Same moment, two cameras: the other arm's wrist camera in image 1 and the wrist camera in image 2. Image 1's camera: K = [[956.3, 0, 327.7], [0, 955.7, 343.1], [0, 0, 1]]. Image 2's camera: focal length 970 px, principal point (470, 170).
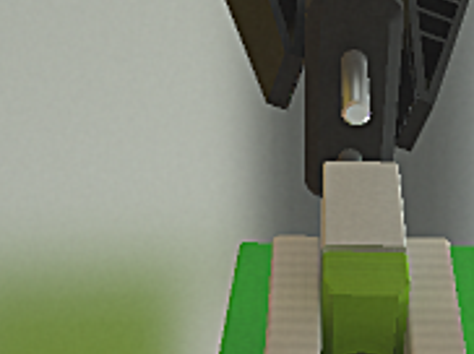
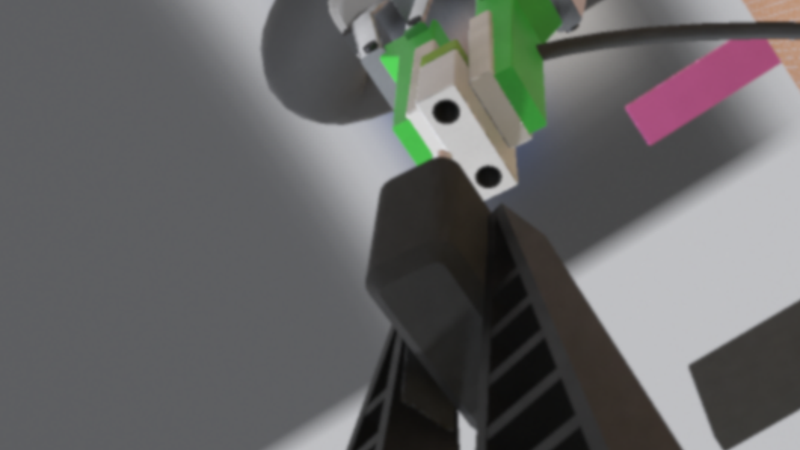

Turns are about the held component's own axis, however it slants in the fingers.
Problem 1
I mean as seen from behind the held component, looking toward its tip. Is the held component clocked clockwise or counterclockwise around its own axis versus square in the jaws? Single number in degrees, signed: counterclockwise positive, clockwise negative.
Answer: -20

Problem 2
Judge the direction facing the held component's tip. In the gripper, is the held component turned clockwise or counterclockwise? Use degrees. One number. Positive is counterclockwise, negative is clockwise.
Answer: 20

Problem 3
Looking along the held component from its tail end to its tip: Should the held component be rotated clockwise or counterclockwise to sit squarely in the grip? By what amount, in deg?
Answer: 20 deg counterclockwise
